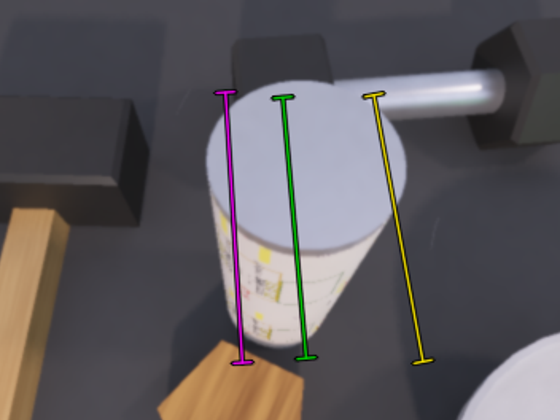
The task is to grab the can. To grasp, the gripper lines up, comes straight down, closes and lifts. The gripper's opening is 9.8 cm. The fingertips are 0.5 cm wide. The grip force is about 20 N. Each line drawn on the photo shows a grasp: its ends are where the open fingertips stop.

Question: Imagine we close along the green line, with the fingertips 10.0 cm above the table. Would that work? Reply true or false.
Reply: true
